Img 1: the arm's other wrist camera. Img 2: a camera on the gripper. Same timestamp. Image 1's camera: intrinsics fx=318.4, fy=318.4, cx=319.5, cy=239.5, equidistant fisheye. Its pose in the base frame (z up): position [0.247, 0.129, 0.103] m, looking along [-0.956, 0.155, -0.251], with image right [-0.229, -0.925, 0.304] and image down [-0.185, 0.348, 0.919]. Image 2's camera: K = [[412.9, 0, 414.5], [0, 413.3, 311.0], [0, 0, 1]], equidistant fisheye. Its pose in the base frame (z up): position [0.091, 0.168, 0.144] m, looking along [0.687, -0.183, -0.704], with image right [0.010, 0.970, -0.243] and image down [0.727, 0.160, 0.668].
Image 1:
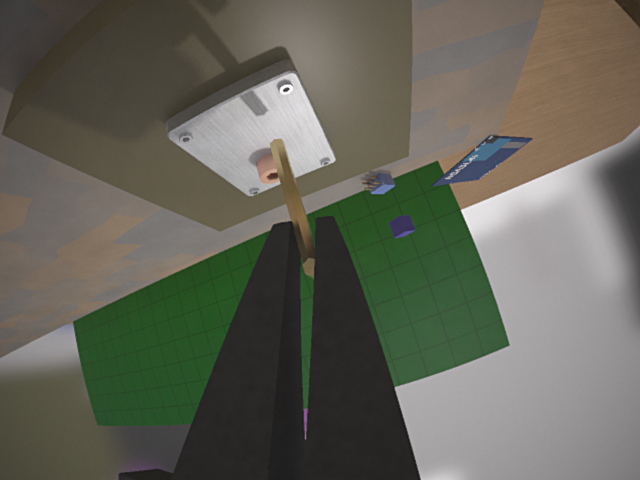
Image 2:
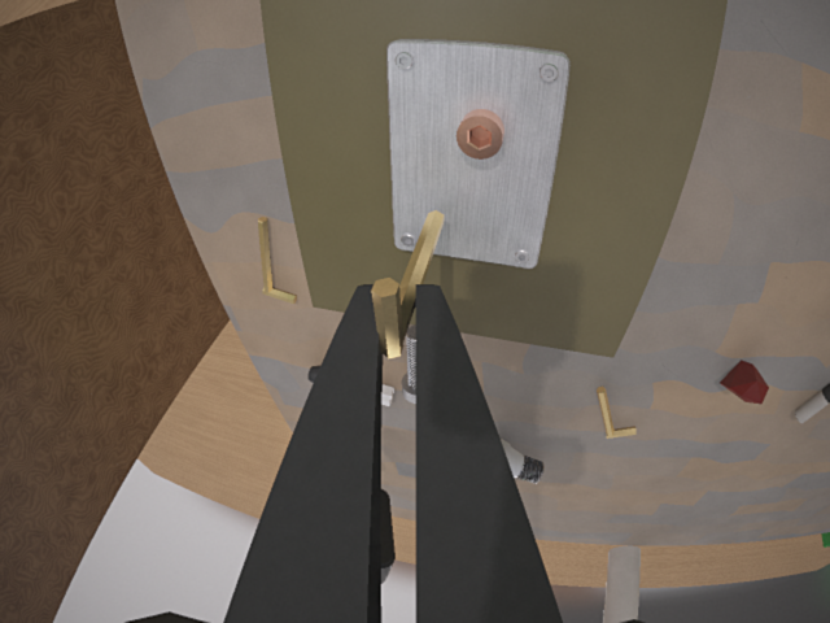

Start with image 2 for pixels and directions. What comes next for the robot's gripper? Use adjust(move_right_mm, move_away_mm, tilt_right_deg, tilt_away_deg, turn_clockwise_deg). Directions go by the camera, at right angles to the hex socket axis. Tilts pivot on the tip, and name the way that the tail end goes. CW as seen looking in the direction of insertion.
adjust(3.0, -27.5, -1, -5, -1)
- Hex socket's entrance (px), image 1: [273, 176]
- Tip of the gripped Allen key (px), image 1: [276, 142]
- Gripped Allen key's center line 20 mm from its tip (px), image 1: [290, 189]
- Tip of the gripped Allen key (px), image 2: [436, 217]
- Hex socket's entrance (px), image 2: [479, 138]
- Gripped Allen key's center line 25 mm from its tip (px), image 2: [416, 272]
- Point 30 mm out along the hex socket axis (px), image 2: [462, 184]
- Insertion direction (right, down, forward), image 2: [0.24, -0.67, 0.70]
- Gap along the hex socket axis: 1.6 mm
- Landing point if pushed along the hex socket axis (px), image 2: [437, 214]
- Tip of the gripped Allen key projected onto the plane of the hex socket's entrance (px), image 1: [275, 138]
